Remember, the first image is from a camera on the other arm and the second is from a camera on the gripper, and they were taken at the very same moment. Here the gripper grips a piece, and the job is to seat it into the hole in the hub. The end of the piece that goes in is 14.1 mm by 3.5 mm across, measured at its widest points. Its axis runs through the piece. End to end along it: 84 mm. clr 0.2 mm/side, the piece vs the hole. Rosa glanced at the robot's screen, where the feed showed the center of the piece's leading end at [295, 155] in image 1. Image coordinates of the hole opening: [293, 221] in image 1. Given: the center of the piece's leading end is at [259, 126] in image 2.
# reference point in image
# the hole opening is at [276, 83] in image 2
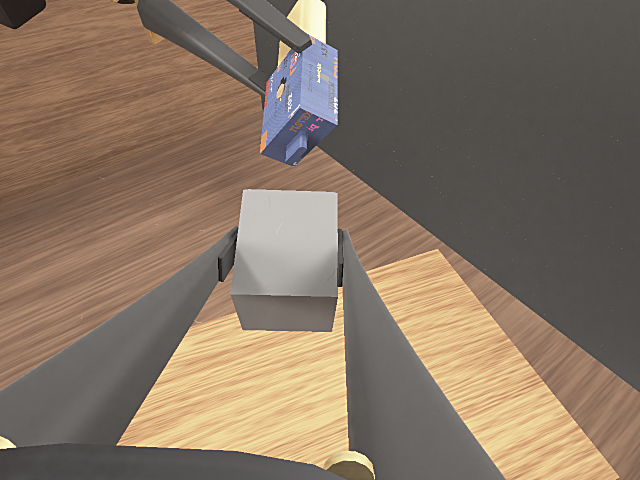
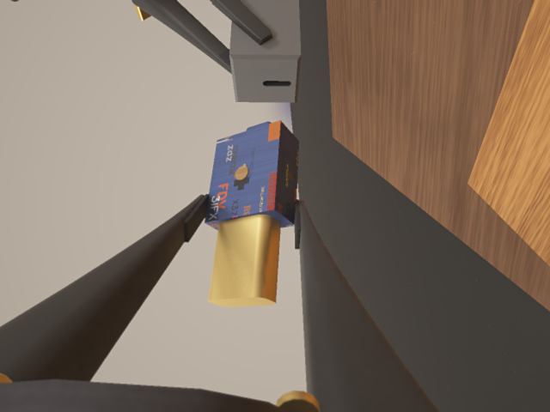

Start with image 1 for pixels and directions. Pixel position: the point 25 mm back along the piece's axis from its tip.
[298, 109]
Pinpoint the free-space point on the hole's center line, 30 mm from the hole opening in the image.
[296, 163]
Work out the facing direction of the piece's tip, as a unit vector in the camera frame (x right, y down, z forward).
[-0.01, 0.89, -0.45]
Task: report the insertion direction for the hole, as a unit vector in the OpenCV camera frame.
[-0.01, 0.86, -0.51]
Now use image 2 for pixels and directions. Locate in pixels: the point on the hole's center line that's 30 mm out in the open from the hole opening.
[277, 132]
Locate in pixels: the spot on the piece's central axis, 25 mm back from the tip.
[254, 171]
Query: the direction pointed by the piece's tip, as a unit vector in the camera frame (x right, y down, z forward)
[0.06, -0.90, 0.43]
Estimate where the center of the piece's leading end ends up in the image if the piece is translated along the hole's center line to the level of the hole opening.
[260, 83]
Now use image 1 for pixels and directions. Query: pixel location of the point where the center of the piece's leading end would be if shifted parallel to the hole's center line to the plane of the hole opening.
[293, 209]
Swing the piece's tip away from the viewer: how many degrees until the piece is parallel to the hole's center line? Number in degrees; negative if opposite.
-4
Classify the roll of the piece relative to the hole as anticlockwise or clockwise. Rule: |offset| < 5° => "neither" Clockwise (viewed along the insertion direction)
anticlockwise
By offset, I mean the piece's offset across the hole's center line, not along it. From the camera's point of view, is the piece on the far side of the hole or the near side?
The near side
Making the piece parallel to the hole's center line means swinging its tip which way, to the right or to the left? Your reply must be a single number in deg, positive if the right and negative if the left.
0
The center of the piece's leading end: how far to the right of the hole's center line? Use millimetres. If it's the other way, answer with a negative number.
-0.5
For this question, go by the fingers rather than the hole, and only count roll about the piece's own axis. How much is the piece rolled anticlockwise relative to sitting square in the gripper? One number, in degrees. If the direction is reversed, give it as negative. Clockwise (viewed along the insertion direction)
+31
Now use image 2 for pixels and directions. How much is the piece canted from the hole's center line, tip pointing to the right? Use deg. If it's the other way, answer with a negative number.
+4
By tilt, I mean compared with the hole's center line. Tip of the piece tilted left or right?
Right
